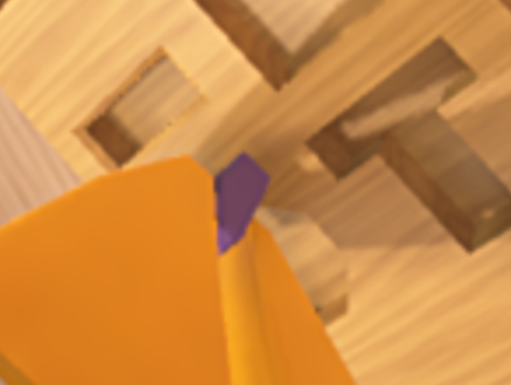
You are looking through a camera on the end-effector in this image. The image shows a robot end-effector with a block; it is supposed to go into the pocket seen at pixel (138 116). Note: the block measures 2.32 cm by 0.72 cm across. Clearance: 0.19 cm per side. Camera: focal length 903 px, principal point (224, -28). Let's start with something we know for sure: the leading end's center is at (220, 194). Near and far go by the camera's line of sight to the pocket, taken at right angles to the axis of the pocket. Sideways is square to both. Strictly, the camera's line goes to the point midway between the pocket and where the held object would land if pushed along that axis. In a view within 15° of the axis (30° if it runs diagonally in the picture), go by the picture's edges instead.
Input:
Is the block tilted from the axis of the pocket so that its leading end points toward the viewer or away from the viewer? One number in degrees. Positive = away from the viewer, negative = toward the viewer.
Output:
-1
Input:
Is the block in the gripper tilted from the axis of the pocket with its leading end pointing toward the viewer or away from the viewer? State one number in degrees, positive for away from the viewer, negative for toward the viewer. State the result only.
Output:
-1
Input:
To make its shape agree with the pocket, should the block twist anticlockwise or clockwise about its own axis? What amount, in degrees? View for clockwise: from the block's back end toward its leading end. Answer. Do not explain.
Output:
Clockwise, 2°
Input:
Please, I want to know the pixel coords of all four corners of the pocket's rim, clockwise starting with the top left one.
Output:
(80, 132), (161, 55), (200, 99), (116, 173)
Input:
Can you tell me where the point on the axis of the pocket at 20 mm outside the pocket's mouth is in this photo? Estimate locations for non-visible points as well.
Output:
(86, 162)
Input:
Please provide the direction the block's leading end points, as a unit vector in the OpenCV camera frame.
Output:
[0.31, -0.34, 0.89]
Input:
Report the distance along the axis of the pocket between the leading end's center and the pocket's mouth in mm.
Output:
1.6 mm
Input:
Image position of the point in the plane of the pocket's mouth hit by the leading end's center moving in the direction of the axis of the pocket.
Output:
(223, 190)
